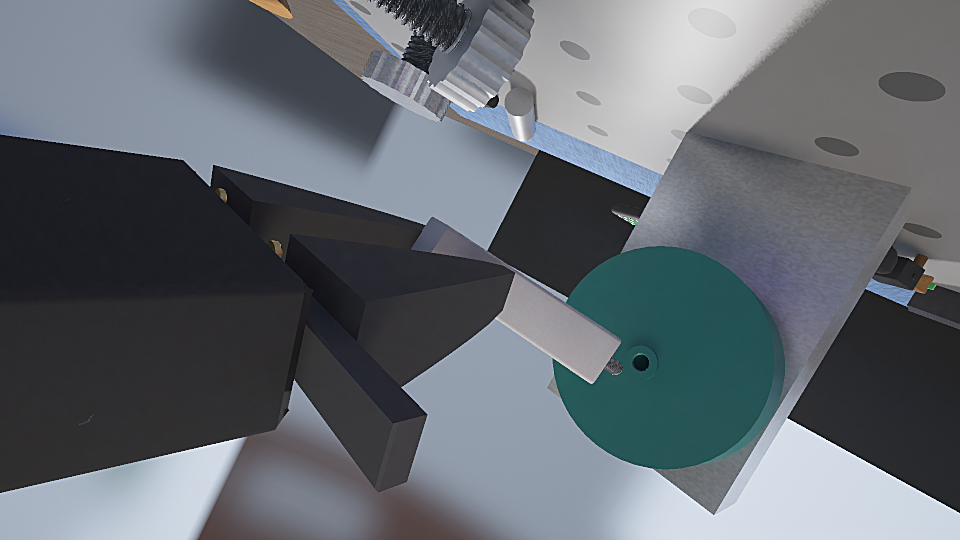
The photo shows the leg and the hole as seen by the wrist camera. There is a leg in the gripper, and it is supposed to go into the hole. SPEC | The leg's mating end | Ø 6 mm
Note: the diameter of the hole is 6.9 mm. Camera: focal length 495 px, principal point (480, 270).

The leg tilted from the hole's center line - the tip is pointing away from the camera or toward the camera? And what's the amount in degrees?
Toward, 15 degrees
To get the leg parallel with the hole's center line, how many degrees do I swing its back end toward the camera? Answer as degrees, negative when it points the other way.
+15
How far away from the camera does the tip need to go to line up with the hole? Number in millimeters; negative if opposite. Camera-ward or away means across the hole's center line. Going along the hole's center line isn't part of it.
-4.7
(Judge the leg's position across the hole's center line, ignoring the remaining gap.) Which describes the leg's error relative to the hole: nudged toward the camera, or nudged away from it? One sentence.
It's nudged away from the camera.
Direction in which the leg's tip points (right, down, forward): [0.71, 0.48, 0.51]
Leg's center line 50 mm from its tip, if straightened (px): (556, 356)
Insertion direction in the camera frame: [0.61, 0.23, 0.76]
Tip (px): (616, 368)
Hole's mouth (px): (640, 362)
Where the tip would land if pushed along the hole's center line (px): (628, 370)
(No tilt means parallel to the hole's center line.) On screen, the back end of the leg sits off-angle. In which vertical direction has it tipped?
Up
